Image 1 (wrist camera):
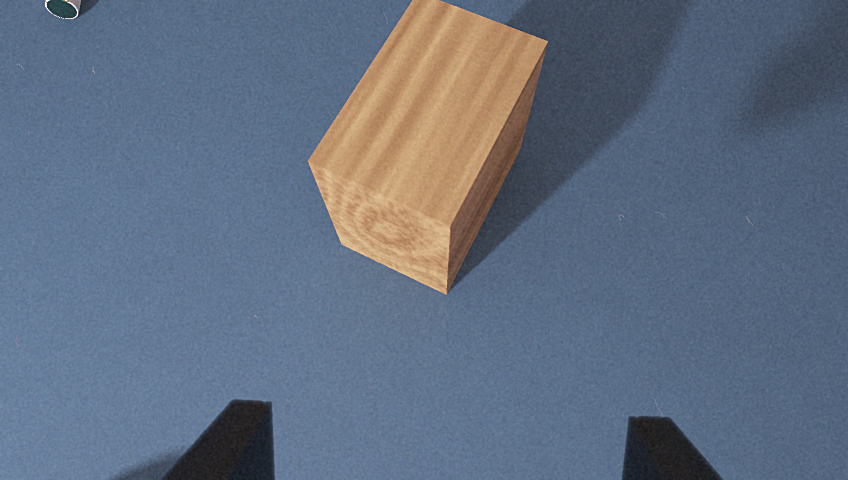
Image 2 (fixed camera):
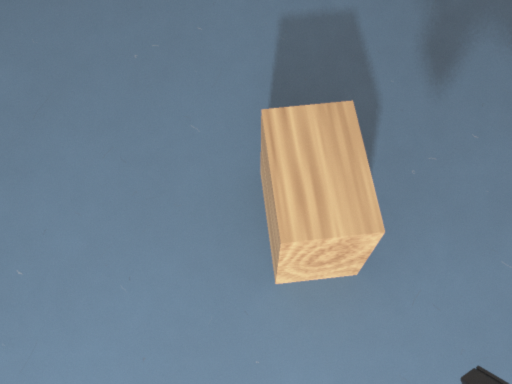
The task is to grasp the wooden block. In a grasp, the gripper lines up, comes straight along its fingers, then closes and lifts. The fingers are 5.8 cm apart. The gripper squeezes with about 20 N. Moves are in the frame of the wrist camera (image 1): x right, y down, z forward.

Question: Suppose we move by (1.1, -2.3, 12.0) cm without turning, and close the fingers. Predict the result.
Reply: It slips out as the fingers close.
